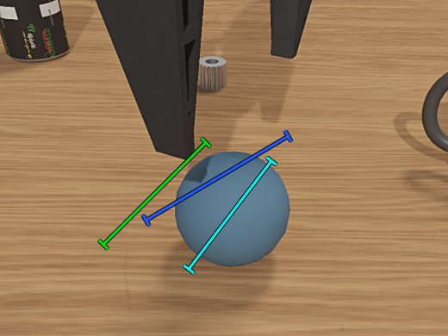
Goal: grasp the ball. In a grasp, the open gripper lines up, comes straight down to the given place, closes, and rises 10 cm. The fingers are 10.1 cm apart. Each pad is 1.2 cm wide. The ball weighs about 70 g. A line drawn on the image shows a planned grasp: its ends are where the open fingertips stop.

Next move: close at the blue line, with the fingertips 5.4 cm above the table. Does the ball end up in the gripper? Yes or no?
No
